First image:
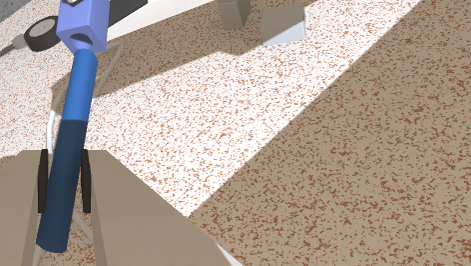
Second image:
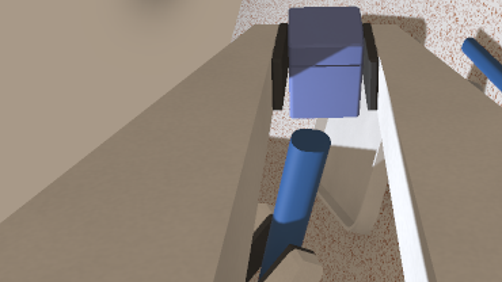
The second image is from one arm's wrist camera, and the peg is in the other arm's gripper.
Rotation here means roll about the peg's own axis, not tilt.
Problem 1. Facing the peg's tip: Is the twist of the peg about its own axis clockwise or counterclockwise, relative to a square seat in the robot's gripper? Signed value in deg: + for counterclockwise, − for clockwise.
-26

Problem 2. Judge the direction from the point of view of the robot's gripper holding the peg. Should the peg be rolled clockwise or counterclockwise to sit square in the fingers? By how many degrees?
clockwise, 26°

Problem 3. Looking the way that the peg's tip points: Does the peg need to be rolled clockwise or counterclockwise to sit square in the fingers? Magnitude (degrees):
clockwise, 26°
